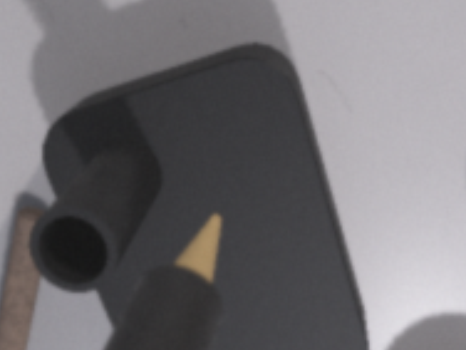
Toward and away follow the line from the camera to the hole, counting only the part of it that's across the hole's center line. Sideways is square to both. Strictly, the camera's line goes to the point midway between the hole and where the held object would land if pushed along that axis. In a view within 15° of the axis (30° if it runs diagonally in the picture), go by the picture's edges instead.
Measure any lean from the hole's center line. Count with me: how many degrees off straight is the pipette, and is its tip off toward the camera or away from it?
13.2 degrees, toward the camera.
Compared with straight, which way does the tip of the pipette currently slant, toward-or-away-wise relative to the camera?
Toward the camera
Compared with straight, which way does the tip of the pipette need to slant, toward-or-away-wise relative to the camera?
Away from the camera
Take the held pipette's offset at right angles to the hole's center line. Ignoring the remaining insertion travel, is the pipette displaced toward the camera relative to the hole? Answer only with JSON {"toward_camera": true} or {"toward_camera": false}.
{"toward_camera": true}
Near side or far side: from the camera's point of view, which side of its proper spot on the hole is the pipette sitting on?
Near side
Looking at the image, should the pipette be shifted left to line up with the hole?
Yes
